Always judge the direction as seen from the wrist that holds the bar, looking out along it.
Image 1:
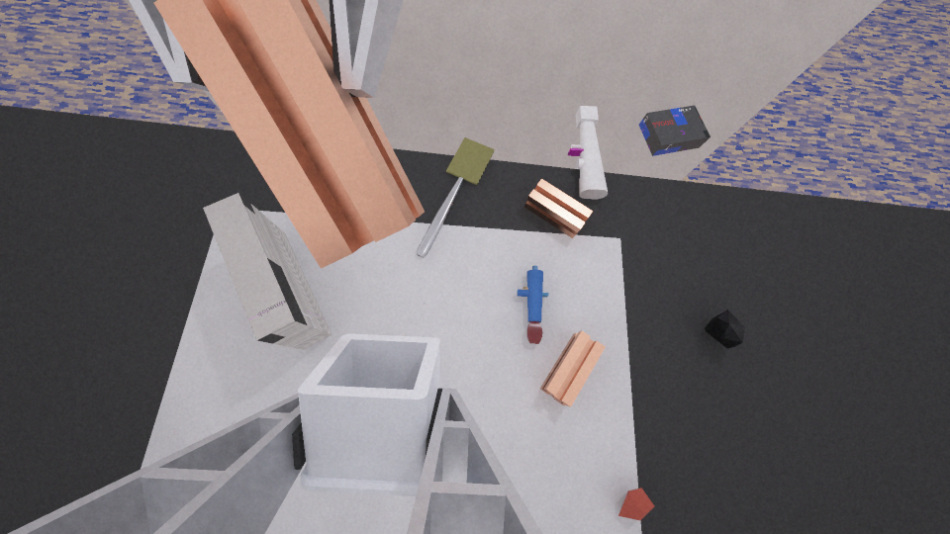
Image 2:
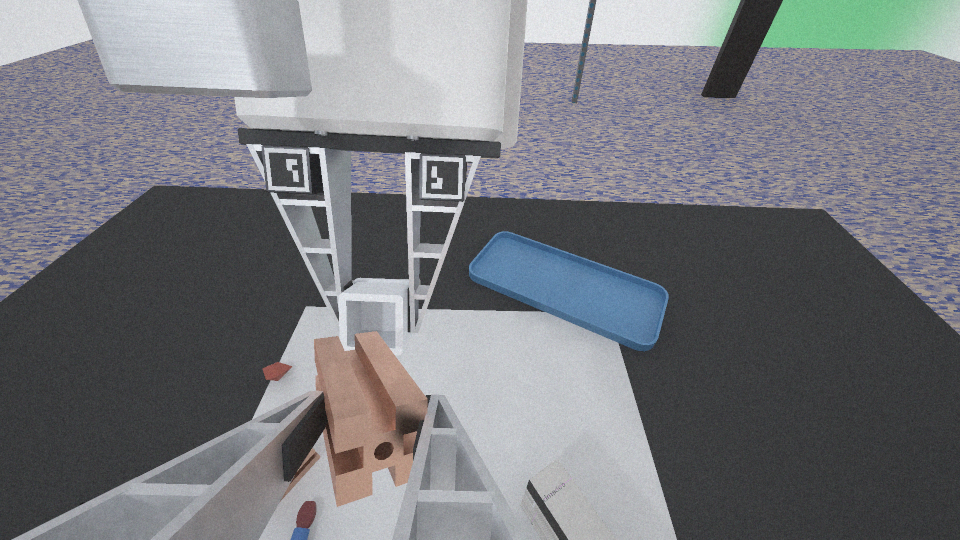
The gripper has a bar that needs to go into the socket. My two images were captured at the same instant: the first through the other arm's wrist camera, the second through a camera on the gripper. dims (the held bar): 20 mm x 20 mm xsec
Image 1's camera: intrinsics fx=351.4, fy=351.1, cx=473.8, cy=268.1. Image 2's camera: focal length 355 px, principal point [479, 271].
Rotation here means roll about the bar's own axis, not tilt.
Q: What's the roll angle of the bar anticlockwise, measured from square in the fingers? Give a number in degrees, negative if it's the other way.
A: 0
